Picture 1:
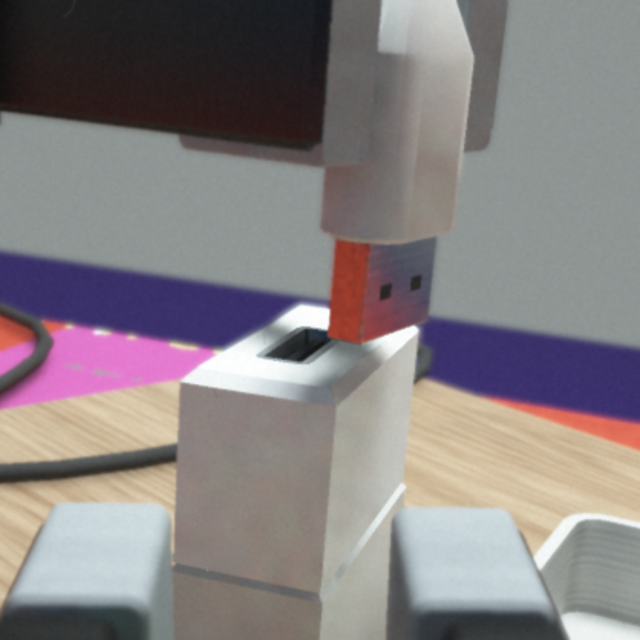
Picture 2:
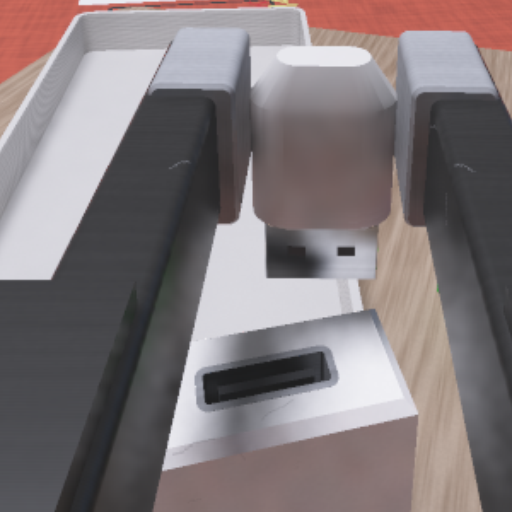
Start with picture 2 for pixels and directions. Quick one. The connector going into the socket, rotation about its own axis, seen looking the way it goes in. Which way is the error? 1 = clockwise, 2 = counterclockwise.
1
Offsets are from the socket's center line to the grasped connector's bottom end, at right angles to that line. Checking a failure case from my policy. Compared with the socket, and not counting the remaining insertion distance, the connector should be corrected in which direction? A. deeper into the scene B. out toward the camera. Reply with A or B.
B
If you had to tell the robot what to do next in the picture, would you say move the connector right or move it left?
I'd say move it left.
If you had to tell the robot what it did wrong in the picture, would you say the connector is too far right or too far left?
I'd say it's too far right.
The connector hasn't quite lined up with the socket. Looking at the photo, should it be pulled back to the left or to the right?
It should be pulled back to the left.
